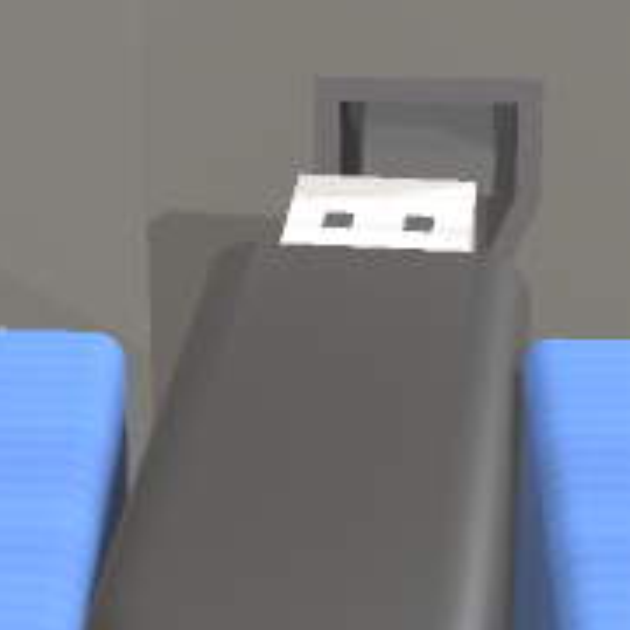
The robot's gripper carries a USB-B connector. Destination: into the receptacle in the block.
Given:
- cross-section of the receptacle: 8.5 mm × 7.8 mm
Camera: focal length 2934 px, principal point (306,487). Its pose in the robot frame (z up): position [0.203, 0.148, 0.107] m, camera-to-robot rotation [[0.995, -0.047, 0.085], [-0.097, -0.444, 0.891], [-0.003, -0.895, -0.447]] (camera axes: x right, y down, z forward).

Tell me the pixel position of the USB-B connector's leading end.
(386,250)
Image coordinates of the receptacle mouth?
(427,179)
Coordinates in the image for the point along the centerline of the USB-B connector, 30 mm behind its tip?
(326,556)
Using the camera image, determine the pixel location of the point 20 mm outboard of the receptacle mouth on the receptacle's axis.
(422,347)
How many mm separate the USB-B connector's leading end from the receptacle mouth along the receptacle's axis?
8 mm
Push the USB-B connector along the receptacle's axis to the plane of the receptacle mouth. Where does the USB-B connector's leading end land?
(389,191)
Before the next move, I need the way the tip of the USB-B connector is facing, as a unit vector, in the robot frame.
[0.19, 0.98, 0.00]
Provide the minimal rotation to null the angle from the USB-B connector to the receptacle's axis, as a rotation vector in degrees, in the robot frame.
[0, 0, 3]
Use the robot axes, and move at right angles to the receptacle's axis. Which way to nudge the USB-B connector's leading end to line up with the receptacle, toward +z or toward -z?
+z
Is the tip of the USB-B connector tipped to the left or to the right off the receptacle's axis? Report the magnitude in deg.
Right, 3°
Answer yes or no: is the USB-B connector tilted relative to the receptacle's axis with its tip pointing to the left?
No
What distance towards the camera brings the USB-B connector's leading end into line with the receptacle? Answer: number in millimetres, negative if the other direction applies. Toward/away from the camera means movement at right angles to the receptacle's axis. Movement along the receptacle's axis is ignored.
1
